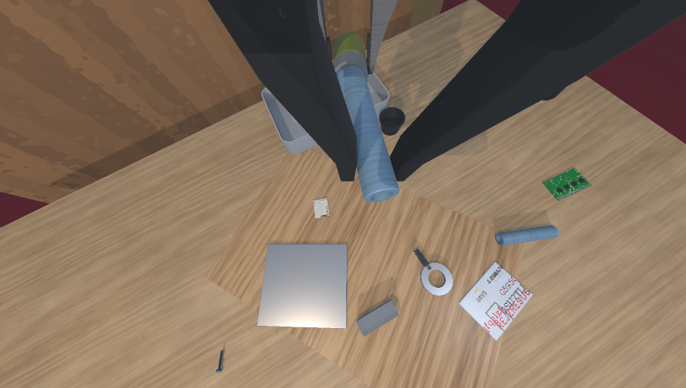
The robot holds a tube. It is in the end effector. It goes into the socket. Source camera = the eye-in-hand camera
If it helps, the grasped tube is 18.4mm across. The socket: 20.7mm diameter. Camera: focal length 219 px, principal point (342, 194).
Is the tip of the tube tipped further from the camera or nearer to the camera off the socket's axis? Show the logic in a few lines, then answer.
Tip at (350, 79)
50 mm back along its center line: (368, 146)
If it were straight, that would be at (352, 134)
The difference has a component of 15.4 px further from the camera
At about 1.39 px/mm, that's 15.4 / 1.39 = 11.1 mm
Its rear end leans asin(11.1 / 50) = 13° that way, so its tip points nearer to the camera
Answer: nearer

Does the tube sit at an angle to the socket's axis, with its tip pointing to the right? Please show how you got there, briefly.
Tip at (350, 79)
50 mm back along its center line: (368, 146)
If it were straight, that would be at (352, 134)
The difference has a component of 16.8 px to the right
At about 1.89 px/mm, that's 16.8 / 1.89 = 8.9 mm
Its rear end leans asin(8.9 / 50) = 10° that way, so its tip points to the left
Answer: no

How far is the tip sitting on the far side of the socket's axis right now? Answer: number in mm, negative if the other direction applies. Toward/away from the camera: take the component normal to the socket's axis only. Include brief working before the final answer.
Tip at (350, 79), socket at (350, 79)
Gap along the axis ≈ 7.2 mm
Pushed straight in, it lands at (350, 73)
Its miss has a component of 6.5 px nearer to the camera
Scale that way ≈ 1.51 px/mm
Offset = 6.5 / 1.51 = 4.3 mm
Answer: -4.3
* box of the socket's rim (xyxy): [334, 63, 365, 93]
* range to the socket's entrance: 16.4 cm
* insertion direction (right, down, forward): [0.00, -0.84, 0.54]
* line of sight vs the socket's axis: 30 degrees
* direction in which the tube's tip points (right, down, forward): [-0.19, -0.92, 0.34]
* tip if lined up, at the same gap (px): (350, 85)
